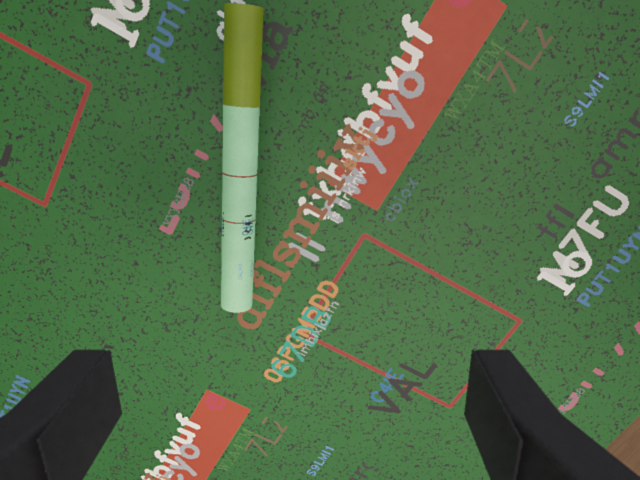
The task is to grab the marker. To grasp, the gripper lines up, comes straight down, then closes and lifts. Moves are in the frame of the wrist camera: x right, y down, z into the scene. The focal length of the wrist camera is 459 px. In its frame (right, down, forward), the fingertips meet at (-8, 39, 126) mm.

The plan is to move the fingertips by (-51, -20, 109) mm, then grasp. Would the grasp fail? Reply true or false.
false

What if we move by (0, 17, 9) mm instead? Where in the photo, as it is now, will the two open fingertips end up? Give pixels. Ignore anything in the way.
(129, 431) and (458, 432)

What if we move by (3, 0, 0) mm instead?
(128, 381) and (479, 381)
